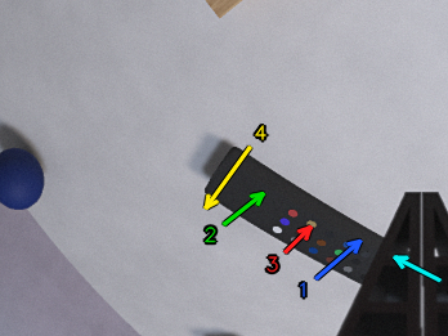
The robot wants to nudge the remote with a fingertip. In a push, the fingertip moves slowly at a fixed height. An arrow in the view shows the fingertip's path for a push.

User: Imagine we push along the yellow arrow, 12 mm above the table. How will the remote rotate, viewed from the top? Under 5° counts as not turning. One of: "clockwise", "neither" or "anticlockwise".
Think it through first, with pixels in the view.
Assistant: The push goes from (249, 147) to (206, 207).
In the view, it goes mostly down.
The center of mass is at (309, 226).
The push's line passes left of the center of mass.
Pushing down, left of the center of mass, turns it counterclockwise.
Answer: anticlockwise
